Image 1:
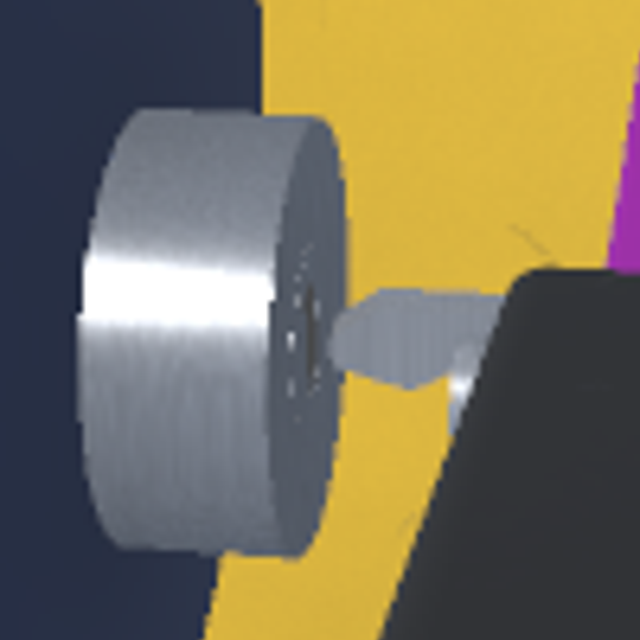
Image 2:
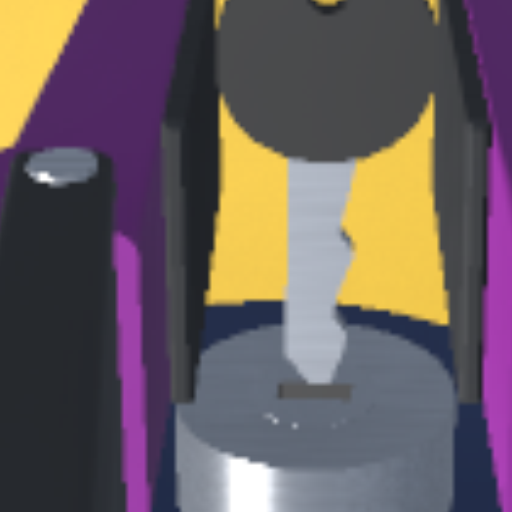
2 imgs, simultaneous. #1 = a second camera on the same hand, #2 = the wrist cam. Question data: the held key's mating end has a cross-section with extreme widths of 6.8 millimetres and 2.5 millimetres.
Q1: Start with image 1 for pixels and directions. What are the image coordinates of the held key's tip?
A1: (333, 340)
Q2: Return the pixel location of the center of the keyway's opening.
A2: (311, 338)
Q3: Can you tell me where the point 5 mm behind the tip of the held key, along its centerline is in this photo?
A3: (411, 345)
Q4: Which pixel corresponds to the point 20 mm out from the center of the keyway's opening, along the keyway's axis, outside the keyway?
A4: (627, 355)
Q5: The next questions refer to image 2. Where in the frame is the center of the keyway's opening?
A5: (314, 391)
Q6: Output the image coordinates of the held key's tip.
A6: (319, 376)
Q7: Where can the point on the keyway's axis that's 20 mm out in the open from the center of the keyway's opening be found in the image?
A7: (314, 207)
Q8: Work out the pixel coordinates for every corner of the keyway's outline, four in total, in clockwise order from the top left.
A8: (279, 381), (352, 384), (351, 400), (276, 398)
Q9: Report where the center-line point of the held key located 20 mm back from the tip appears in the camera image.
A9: (323, 189)
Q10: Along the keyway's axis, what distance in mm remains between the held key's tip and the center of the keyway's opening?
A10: 1 mm
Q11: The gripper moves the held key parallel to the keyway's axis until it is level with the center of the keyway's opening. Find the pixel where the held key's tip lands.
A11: (319, 388)
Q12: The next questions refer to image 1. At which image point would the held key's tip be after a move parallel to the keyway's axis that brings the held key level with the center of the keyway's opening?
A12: (313, 339)
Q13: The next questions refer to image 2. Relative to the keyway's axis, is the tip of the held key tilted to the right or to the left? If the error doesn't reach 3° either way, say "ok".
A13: ok
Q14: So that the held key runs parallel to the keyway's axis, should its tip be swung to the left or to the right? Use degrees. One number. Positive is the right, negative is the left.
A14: 1
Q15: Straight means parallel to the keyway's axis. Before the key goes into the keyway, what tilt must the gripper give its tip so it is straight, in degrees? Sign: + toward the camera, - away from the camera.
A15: -2°
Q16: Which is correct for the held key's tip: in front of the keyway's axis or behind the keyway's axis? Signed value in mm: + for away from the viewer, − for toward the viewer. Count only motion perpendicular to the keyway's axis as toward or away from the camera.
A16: 1
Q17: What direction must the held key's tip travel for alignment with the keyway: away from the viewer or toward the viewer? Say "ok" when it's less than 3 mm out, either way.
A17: ok
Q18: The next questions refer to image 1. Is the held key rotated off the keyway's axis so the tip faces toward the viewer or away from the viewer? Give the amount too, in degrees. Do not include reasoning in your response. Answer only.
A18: 2° toward
